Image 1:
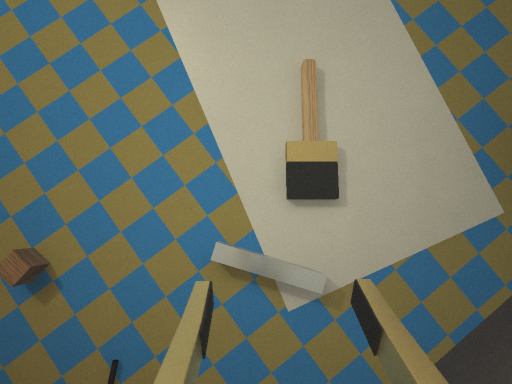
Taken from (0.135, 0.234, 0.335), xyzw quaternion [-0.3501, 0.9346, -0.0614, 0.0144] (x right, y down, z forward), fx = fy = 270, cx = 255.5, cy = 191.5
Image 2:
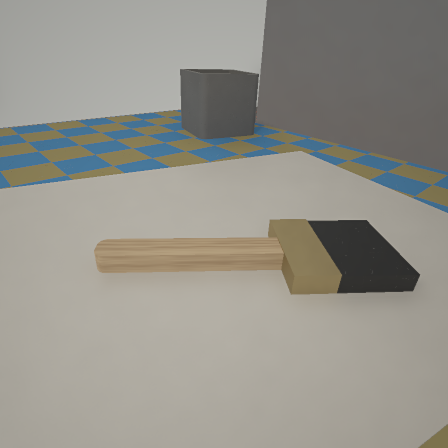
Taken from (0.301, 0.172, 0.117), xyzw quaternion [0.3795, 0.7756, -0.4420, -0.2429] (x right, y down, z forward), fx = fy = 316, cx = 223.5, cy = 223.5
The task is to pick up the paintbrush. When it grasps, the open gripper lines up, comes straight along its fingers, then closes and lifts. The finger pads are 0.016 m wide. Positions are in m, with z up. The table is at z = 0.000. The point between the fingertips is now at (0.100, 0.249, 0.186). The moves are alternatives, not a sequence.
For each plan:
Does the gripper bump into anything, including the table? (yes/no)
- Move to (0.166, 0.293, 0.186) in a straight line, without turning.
no
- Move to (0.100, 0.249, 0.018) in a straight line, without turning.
yes
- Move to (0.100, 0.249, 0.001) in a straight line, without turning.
yes
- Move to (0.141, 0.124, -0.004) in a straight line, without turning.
yes
